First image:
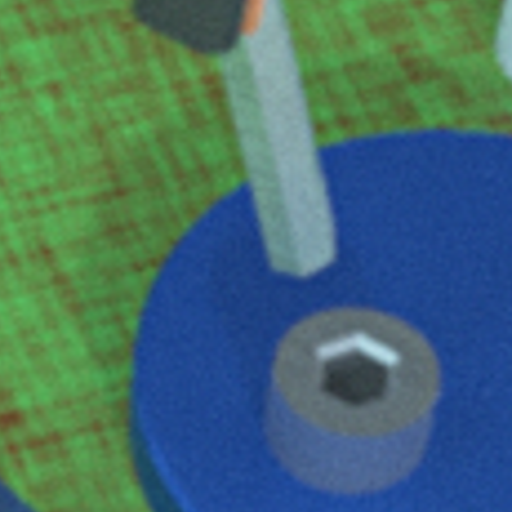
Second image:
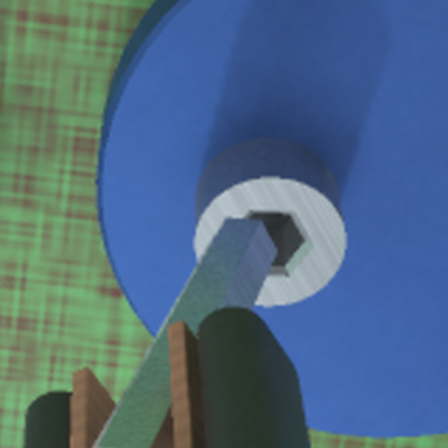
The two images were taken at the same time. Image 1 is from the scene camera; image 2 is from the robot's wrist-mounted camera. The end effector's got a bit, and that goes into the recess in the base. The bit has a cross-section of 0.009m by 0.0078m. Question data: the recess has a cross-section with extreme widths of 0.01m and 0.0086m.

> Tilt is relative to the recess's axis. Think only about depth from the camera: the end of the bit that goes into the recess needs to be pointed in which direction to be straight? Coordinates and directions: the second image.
Toward the camera
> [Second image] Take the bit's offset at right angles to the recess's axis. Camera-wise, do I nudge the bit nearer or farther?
farther
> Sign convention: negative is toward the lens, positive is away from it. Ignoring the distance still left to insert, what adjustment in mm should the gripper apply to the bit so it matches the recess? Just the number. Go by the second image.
9.5
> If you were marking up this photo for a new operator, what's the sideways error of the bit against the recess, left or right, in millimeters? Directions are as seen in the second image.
Left, 3.6 mm
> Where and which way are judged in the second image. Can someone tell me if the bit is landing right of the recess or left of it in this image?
It's landing left of it.
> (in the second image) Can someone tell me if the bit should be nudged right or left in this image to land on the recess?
It should be nudged right.
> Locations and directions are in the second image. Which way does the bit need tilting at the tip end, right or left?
Left
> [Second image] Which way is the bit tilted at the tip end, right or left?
Right
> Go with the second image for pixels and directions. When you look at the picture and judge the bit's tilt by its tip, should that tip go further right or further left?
The tip should go further left.
